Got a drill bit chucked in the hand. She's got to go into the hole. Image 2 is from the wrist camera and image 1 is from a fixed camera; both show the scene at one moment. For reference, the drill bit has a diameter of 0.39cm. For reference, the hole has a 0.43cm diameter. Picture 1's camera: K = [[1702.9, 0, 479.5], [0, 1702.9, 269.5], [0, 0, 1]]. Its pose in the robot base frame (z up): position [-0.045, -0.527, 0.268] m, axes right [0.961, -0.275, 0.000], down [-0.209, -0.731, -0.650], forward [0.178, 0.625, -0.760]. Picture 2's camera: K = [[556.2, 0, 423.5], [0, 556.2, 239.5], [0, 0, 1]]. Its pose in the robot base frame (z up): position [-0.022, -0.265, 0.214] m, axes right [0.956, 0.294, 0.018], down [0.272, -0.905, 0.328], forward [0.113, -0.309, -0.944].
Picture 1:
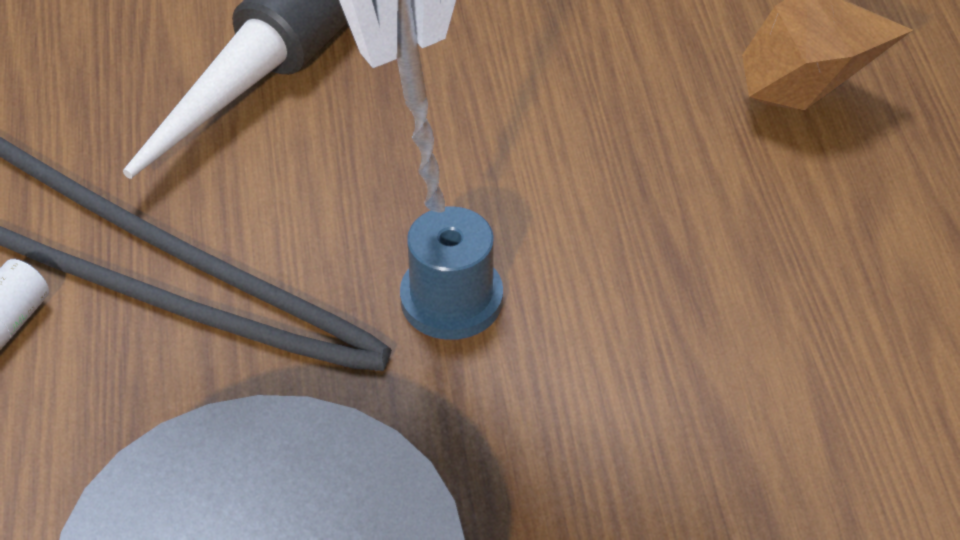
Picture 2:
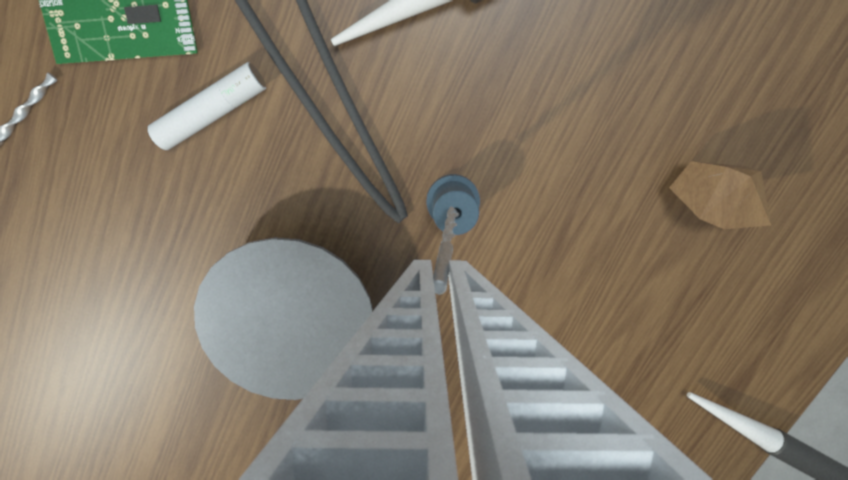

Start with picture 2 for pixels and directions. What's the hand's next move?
Swing the drill bit's back end 8 degrees to the right, pivoting on its leading end. Shift the drill bit 0.8 mm to the right and 3.0 mm away from the viewer. Then guide it straight in.

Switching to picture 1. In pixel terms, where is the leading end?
(435, 207)

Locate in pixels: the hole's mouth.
(450, 236)

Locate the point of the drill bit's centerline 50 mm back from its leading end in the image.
(403, 29)

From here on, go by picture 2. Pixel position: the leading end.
(453, 211)

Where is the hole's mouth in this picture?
(456, 213)

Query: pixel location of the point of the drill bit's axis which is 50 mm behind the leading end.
(441, 272)

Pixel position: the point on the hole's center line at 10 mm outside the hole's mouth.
(458, 221)

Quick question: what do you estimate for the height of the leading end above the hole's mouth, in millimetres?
6.6 mm

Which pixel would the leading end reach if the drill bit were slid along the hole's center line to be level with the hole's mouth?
(452, 206)

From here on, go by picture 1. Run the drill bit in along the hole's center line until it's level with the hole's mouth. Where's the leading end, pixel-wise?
(436, 231)
